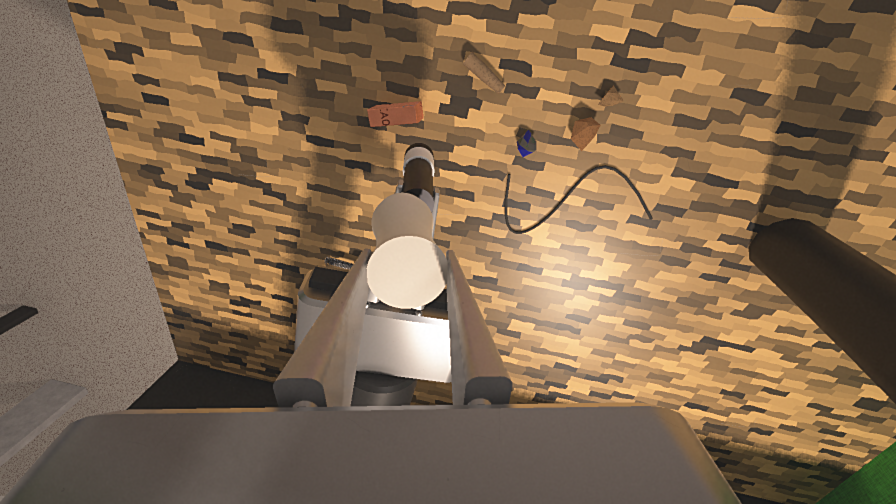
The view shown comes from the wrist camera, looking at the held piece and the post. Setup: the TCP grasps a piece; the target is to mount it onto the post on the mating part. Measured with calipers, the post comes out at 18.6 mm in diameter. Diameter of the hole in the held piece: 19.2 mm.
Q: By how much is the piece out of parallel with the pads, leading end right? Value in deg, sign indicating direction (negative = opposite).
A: -5

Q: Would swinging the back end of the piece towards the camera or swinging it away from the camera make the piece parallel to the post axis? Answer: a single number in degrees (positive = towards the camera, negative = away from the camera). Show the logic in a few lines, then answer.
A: Leading end at (402, 217)
50 mm back along its center line: (406, 261)
If it were straight, that would be at (395, 273)
The difference has a component of 12.6 px towards the camera
At about 2.08 px/mm, that's 12.6 / 2.08 = 6.1 mm
Its back end leans asin(6.1 / 50) = 7° that way, so its leading end points away from the camera
Final answer: -7

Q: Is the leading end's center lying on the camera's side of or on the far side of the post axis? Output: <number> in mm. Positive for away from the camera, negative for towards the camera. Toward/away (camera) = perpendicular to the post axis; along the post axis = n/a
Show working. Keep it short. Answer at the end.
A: Leading end at (402, 217), post at (417, 204)
Gap along the axis ≈ 14.5 mm
Pushed straight on, it lands at (403, 205)
Its miss has a component of 2.9 px away from the camera
Scale that way ≈ 1.67 px/mm
Offset = 2.9 / 1.67 = 1.7 mm
Final answer: 1.7

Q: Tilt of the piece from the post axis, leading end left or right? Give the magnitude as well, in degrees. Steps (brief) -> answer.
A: Leading end at (402, 217)
50 mm back along its center line: (406, 261)
If it were straight, that would be at (395, 273)
The difference has a component of 10.3 px right
At about 2.53 px/mm, that's 10.3 / 2.53 = 4.1 mm
Its back end leans asin(4.1 / 50) = 5° that way, so its leading end points left
Final answer: Left, 5°

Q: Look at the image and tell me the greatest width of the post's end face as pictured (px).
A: 34 px

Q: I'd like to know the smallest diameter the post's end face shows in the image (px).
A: 31 px

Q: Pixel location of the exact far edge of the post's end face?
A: (415, 219)

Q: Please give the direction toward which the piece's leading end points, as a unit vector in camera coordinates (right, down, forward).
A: [-0.15, -0.42, 0.89]

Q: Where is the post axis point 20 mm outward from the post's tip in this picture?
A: (416, 220)

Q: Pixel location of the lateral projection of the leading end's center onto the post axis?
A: (416, 216)
